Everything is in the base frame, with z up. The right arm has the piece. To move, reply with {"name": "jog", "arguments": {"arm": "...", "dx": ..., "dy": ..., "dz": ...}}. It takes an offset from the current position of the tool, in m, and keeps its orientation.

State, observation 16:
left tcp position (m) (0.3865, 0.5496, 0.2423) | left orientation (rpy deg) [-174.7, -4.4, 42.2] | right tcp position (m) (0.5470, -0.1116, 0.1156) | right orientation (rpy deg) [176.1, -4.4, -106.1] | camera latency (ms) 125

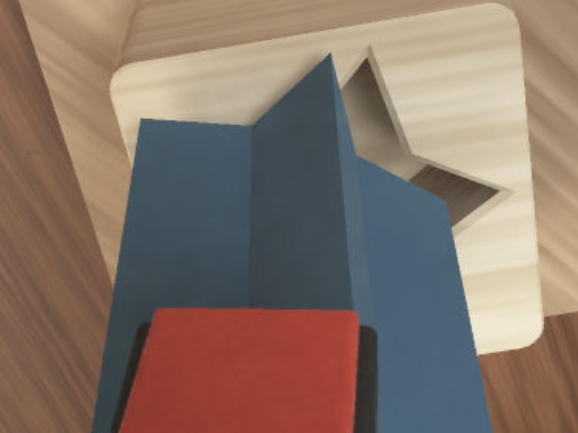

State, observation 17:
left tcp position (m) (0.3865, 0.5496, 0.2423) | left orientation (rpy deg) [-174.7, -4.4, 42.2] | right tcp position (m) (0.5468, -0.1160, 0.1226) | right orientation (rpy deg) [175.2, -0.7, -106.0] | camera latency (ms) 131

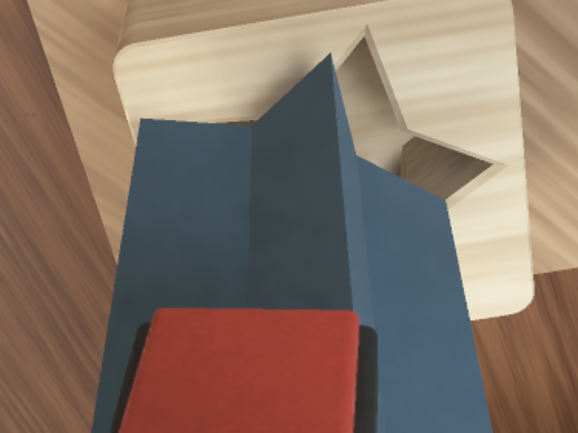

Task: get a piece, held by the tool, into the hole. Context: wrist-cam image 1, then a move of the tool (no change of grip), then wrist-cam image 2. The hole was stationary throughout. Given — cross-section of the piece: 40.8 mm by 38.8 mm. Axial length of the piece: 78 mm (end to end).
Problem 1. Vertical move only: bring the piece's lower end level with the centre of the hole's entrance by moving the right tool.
{"name": "jog", "arguments": {"arm": "right", "dx": 0.0000, "dy": 0.0000, "dz": -0.0096}}
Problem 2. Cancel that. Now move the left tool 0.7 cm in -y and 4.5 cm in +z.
{"name": "jog", "arguments": {"arm": "left", "dx": 0.0000, "dy": -0.0070, "dz": 0.0450}}
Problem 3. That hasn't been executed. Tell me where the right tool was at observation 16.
(0.5470, -0.1116, 0.1156)
